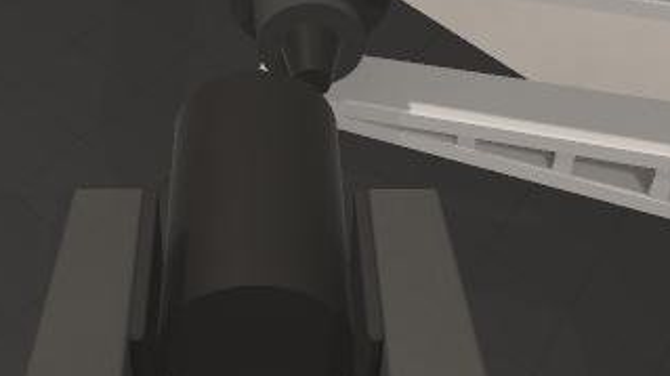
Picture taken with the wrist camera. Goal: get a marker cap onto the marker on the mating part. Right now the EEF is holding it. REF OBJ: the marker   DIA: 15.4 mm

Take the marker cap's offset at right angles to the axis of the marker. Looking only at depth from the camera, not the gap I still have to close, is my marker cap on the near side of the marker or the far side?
It's on the near side.
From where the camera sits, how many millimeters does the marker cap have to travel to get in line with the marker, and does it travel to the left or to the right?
7 mm, to the right
